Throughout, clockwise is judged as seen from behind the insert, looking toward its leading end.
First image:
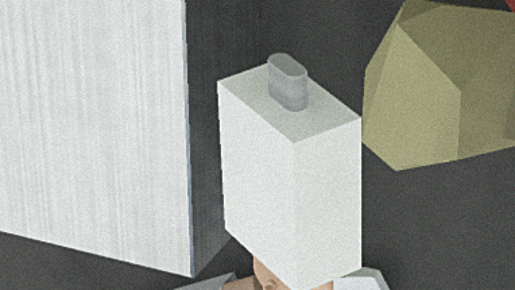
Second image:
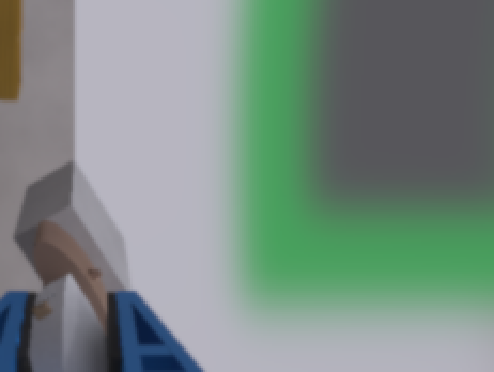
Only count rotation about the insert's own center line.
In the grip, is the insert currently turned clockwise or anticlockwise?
anticlockwise
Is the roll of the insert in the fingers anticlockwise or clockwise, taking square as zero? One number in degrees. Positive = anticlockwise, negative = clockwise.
31
